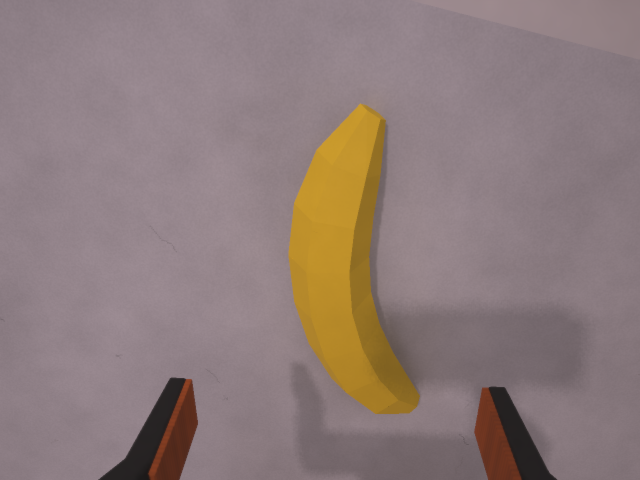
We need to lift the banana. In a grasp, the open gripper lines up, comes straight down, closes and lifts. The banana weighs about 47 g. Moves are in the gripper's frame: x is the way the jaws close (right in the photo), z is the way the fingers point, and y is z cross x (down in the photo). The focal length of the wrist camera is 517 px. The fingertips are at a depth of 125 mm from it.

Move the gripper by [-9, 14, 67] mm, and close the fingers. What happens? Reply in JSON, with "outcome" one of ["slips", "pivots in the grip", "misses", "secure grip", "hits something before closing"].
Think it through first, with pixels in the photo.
Open fingertips: [220, 300] and [404, 304]
Their height above the table: 8 mm
Way in: clear.
The fingers overlap it by 16 mm from their tips.
Width at the pads: 28 mm
Once gripped, the pads press on it head-on.
Weight: about 47 g
Center of mass: [347, 293], 6 mm horizontally from the middle of where it's gripped
The pads can hold that.
Answer: {"outcome": "secure grip"}

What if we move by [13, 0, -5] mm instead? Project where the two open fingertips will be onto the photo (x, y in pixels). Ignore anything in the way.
[243, 417] and [538, 426]

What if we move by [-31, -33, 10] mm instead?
[60, 261] and [349, 266]

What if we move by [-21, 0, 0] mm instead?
[109, 398] and [388, 406]

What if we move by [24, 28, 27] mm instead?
[302, 409] and [522, 416]

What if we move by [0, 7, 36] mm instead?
[227, 335] and [446, 340]

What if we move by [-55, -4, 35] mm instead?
[45, 304] and [267, 309]

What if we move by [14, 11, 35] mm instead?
[273, 349] and [492, 355]
